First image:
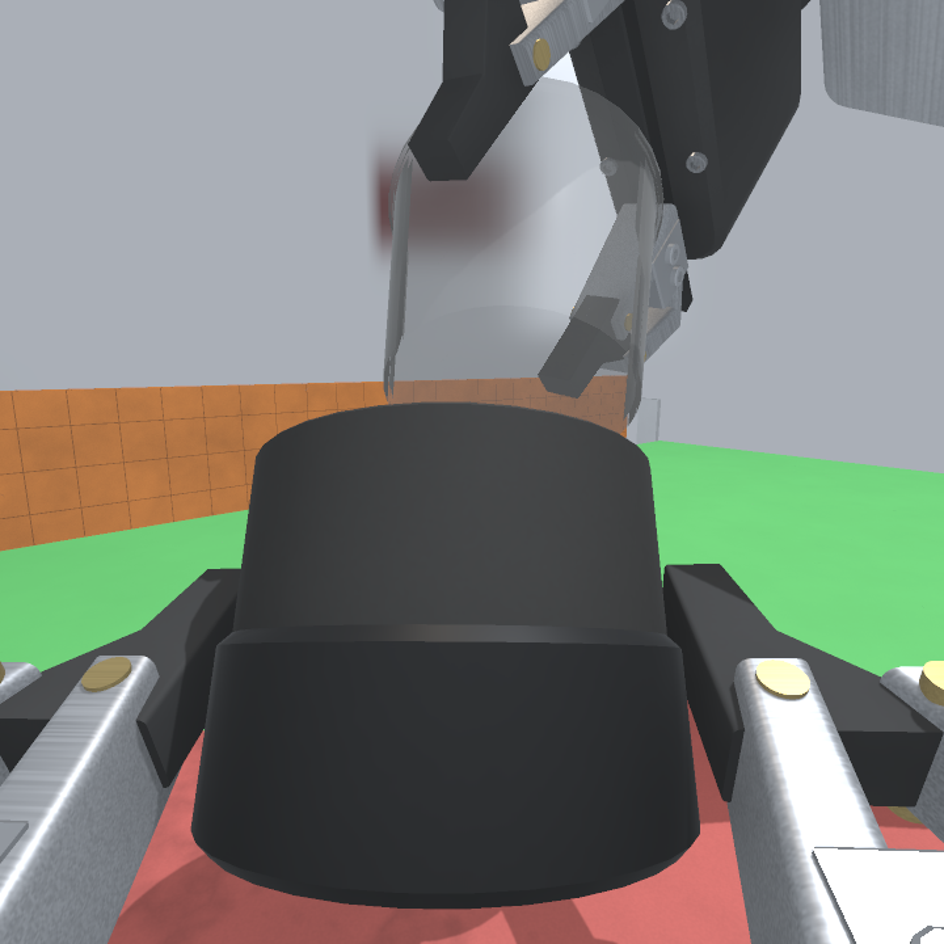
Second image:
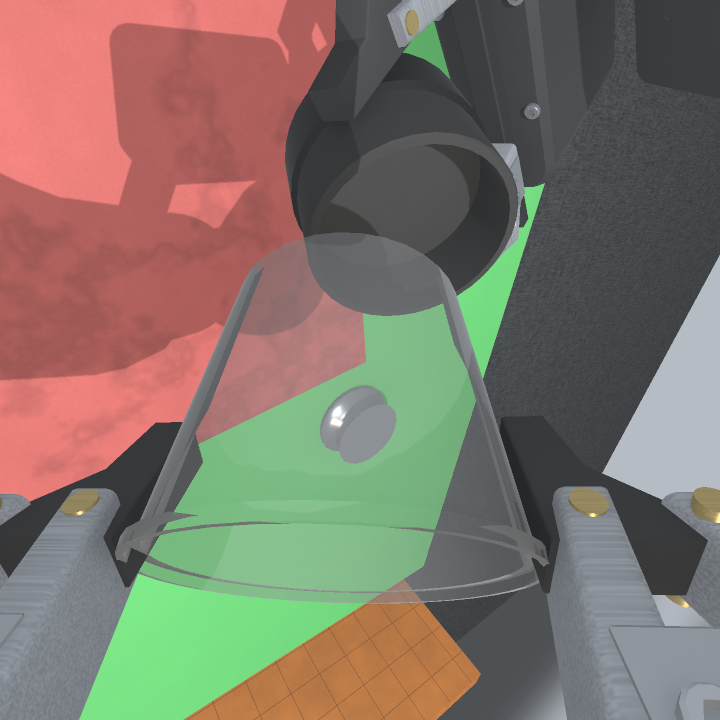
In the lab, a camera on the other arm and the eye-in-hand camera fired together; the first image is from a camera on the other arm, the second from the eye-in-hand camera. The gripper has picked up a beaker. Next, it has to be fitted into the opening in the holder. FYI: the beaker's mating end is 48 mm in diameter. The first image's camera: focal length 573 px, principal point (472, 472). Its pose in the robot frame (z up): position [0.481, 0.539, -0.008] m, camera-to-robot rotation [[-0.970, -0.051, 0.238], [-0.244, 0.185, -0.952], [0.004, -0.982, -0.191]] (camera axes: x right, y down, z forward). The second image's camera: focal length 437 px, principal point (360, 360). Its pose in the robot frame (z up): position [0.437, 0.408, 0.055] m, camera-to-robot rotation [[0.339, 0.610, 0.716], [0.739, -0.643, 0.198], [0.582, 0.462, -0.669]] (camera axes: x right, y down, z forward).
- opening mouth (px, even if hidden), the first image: (454, 481)
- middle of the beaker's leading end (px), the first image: (509, 401)
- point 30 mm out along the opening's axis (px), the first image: (457, 305)
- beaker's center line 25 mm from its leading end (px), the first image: (516, 306)
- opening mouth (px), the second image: (413, 242)
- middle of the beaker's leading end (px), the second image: (349, 319)
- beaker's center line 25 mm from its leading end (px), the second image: (343, 419)
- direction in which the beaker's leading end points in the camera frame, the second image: [0.02, -0.81, 0.58]
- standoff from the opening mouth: 22 mm
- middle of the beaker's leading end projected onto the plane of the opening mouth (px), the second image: (333, 257)
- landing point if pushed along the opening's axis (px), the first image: (511, 513)
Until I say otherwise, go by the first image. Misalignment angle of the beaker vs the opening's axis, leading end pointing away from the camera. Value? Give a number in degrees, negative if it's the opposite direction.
-12
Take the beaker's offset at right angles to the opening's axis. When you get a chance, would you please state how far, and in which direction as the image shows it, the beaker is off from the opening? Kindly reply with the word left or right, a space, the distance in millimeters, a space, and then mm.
right 9 mm
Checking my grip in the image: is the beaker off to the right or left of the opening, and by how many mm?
Right, 9 mm
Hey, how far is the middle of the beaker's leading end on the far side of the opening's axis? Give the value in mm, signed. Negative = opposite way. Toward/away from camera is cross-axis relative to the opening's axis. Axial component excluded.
19
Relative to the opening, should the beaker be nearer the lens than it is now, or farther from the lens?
Nearer
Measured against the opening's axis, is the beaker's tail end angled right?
yes
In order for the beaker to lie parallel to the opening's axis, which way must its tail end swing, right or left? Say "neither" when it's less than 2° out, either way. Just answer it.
left
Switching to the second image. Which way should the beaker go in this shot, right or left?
It should go right.
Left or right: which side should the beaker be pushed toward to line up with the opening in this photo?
right
